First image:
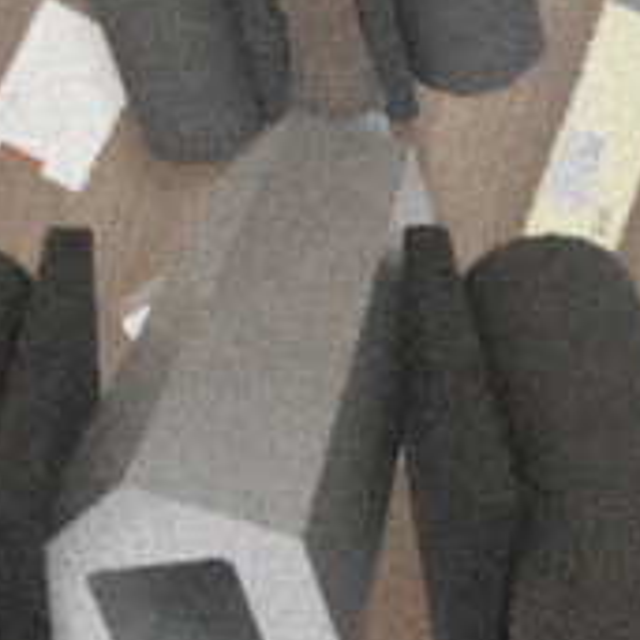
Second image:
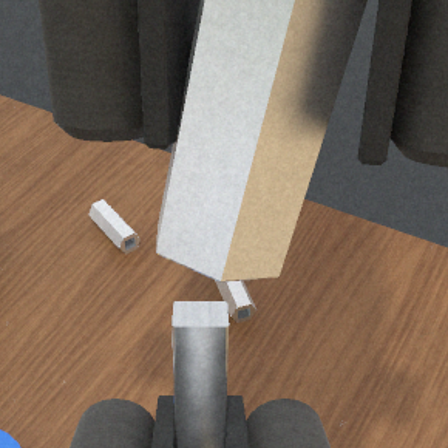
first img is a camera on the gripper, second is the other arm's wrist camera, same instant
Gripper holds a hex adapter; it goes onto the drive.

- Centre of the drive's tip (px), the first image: x=348, y=162
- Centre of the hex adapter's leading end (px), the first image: x=328, y=212
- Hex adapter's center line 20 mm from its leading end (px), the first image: x=264, y=392
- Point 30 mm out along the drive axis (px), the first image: x=385, y=410
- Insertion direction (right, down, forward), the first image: [-0.01, -0.42, 0.91]
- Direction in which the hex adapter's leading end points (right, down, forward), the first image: [0.20, -0.44, 0.87]
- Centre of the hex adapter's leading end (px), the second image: x=216, y=252
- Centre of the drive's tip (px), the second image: x=200, y=313
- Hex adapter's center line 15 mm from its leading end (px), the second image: x=252, y=106
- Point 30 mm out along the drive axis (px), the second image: x=200, y=6
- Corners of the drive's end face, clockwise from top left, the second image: x=173, y=301, x=227, y=301, x=229, y=326, x=171, y=326
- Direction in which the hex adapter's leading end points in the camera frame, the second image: [-0.23, 0.80, 0.56]
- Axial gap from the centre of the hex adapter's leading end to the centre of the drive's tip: 7 mm
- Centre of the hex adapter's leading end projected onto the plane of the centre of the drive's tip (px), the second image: x=215, y=314
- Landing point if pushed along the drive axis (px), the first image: x=323, y=164
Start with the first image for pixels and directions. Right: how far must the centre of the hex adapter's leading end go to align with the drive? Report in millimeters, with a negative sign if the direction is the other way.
2
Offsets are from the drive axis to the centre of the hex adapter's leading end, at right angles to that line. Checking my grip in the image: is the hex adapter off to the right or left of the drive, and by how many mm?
Left, 2 mm
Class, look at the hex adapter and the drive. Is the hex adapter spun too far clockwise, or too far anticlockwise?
anticlockwise
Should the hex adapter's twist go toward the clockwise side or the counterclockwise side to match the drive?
clockwise
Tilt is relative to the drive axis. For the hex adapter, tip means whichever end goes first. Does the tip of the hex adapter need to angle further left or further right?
Further left
